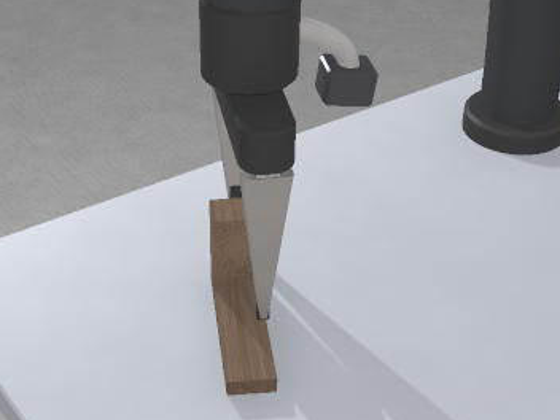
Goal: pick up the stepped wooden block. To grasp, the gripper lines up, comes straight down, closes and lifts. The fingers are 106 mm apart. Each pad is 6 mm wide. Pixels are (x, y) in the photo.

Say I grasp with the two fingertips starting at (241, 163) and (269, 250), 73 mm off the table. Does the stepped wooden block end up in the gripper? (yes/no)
no
